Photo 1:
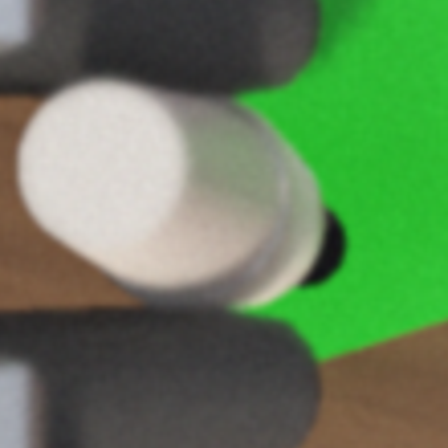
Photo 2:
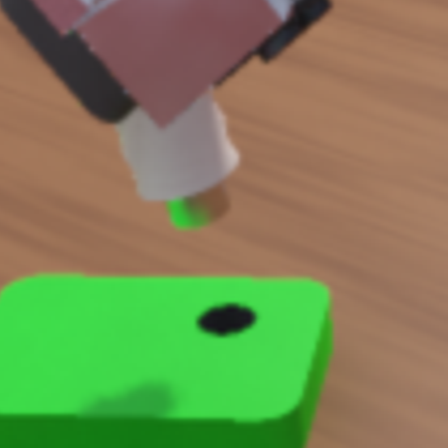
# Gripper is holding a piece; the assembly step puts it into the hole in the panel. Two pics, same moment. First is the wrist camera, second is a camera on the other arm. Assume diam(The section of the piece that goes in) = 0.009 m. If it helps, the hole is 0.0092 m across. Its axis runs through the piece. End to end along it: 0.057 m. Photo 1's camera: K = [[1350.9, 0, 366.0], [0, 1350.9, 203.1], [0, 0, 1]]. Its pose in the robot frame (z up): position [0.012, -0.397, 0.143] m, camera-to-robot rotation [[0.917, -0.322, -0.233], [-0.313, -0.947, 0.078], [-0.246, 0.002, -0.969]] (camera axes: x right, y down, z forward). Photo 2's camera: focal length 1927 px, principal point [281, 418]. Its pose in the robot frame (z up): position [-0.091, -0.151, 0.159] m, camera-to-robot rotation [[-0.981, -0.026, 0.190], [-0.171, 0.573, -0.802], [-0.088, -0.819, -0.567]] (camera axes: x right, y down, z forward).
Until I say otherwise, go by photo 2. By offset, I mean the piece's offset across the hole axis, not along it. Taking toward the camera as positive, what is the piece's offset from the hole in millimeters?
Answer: 2.0 mm

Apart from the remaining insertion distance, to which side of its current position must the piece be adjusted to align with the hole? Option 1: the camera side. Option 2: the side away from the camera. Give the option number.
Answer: 2

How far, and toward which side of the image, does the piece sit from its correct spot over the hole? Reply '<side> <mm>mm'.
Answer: left 1.6mm

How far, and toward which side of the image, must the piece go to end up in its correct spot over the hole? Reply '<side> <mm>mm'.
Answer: right 1.6mm

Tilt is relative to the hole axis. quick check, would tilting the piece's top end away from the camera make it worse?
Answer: yes

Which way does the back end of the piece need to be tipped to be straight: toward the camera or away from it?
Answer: The back end needs to be tipped toward the camera.

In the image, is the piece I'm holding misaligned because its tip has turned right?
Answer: Yes

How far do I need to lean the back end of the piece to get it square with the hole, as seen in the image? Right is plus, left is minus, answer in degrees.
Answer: 12°
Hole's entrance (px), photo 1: [304, 243]
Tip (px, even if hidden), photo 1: [245, 222]
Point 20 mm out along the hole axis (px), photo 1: [239, 250]
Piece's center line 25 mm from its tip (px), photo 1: [203, 205]
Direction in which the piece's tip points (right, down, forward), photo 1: [0.03, 0.06, 1.00]
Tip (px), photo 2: [202, 213]
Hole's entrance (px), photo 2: [226, 319]
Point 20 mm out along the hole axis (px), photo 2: [212, 201]
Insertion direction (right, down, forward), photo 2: [0.09, 0.82, 0.57]
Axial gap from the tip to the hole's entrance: 19.2 mm
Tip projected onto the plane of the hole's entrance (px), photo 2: [217, 327]
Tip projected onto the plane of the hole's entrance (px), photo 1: [306, 219]
